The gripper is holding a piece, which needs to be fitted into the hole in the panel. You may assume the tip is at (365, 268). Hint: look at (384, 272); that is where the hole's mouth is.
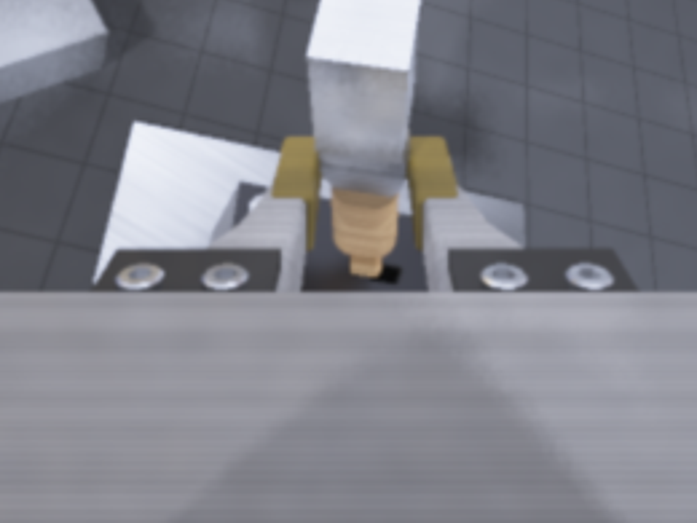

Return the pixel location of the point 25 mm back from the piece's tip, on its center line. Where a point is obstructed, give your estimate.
(365, 210)

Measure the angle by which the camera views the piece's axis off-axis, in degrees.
22

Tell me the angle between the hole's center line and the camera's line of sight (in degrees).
27

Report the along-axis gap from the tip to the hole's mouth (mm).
1.4

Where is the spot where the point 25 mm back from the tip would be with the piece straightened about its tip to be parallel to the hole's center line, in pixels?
(413, 221)

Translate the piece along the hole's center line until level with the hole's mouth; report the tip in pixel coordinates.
(362, 271)

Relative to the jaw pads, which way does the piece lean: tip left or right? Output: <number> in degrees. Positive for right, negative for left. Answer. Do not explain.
0

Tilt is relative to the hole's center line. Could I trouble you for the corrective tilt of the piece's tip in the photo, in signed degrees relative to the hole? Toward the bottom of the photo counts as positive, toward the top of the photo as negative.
-3°

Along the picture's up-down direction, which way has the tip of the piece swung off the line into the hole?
Downward

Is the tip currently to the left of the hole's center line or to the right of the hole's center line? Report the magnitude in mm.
4.4 mm left

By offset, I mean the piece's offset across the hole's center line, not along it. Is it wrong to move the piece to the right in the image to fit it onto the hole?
No

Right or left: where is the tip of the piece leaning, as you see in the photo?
right

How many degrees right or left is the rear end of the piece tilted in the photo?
19° left.

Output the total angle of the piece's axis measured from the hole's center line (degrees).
19

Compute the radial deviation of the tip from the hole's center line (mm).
4.4
